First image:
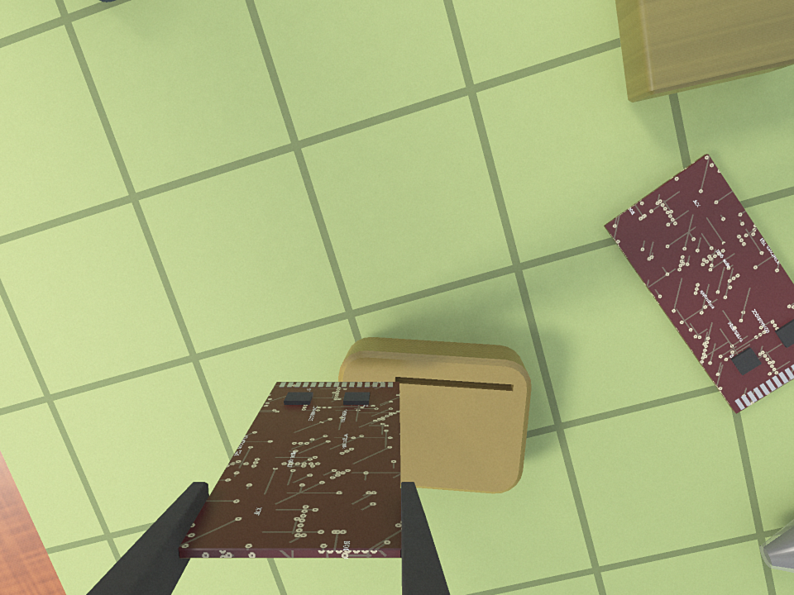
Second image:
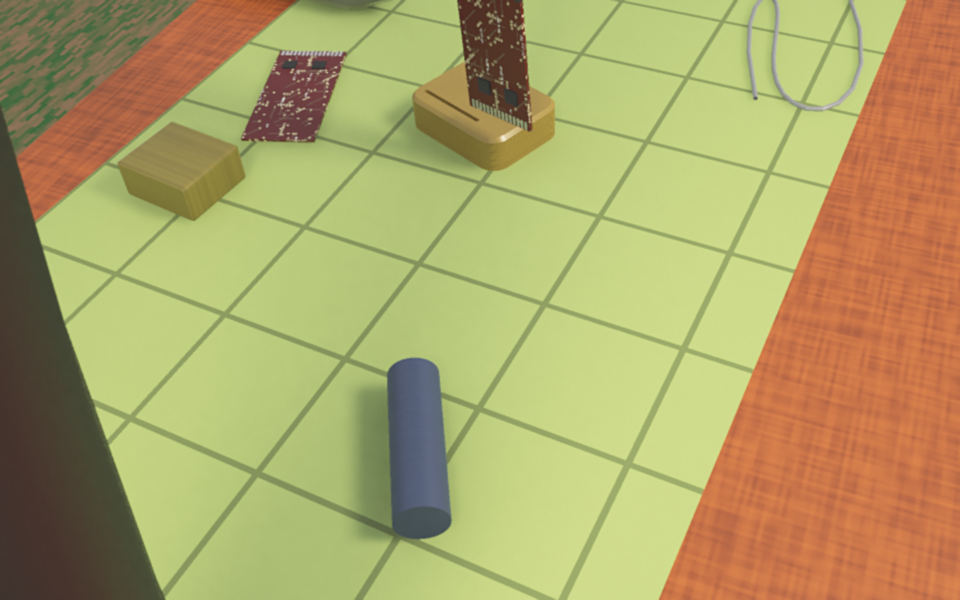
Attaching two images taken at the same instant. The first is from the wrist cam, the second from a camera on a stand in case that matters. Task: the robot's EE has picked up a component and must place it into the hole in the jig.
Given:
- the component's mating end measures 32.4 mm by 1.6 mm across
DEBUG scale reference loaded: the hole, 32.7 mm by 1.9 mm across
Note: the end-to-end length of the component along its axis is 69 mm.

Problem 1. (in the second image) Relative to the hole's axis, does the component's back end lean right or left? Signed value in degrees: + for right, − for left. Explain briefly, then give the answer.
Tip at (500, 118)
30 mm back along its center line: (493, 49)
If it were straight, that would be at (497, 51)
The difference has a component of 3.4 px left
At about 2.69 px/mm, that's 3.4 / 2.69 = 1.3 mm
Its back end leans asin(1.3 / 30) = 2° that way, so its tip points right
Final answer: -2

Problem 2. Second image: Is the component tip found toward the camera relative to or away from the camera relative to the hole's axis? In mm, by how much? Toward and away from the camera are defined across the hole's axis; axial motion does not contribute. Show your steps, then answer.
The second image: tip at (500, 118), hole at (451, 105)
The first image: tip at (338, 384), hole at (453, 383)
Let g be the gap along the axis, d the offset away from the second image's camera, and s the offset to the right in the second image
s ≈ 19.6 mm
In the second image it looks -6.6 mm out along the axis: 0.82 g + 0.57 d - 0.02 s = -6.6
In the first image it looks -30.3 mm across the axis (right is positive): 0.64 d - 0.77 s = -30.3
Solving: g = 8.9 mm, d = -23.8 mm
Final answer: toward, 23.8 mm

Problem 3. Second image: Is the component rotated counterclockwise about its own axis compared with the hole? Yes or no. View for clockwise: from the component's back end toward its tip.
yes

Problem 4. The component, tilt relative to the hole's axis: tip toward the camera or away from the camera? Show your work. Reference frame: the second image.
If it were straight, the component would be seen about 54° from end-on
It's seen about 57° from end-on
Its back end leans 57 - 54 = 3° away from the camera, so its tip points toward the camera
Final answer: toward
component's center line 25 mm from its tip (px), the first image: (326, 424)
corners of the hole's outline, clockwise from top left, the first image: (395, 376), (513, 384), (513, 391), (394, 383)
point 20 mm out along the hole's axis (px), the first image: (456, 412)
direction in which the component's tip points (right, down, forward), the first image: [0.00, -0.21, 0.98]
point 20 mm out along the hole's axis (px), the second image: (447, 63)
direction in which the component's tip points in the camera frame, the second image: [0.10, 0.73, 0.68]
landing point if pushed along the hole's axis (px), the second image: (501, 136)
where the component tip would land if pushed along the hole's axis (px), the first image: (343, 373)
